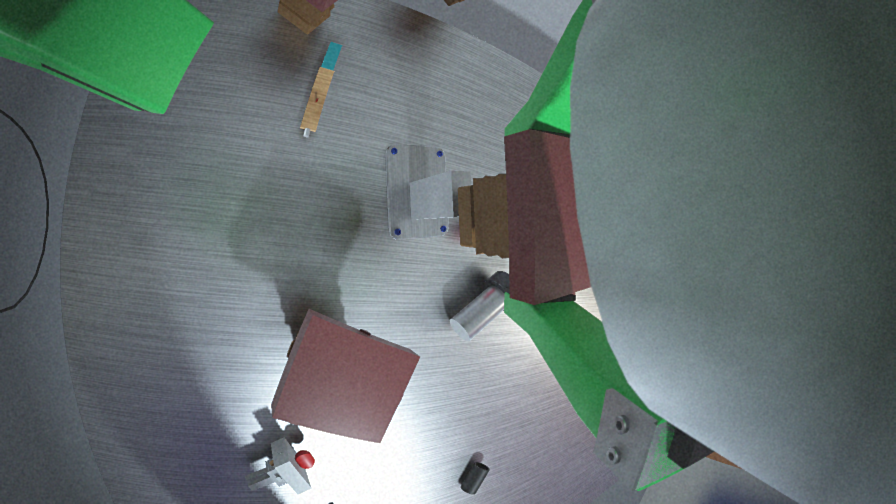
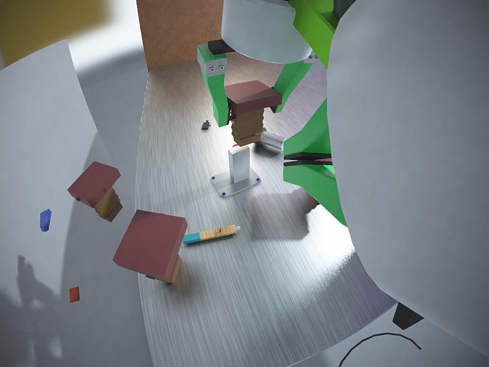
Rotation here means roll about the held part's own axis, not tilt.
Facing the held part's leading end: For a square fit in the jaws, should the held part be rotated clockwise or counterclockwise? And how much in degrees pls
Counterclockwise, 5.1°
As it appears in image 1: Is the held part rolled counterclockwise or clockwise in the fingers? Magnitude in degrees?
Counterclockwise, 5.1°
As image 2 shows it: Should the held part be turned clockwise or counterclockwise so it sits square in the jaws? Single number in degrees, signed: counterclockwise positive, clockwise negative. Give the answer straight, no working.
-5.1
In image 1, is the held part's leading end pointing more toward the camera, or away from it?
Away
